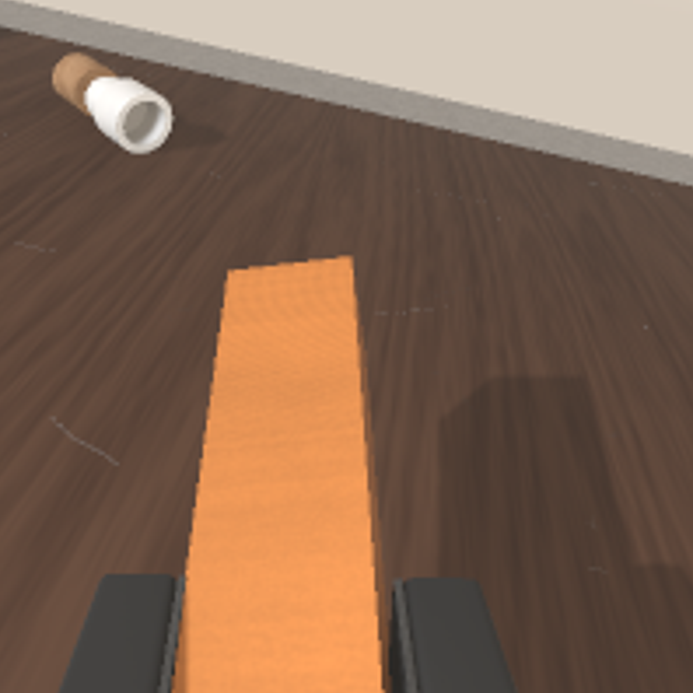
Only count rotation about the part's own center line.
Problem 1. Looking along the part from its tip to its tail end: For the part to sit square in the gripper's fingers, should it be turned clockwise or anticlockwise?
Anticlockwise
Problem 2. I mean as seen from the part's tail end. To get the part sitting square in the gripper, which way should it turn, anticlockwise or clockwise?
Clockwise
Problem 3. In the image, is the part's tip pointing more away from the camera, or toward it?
Away
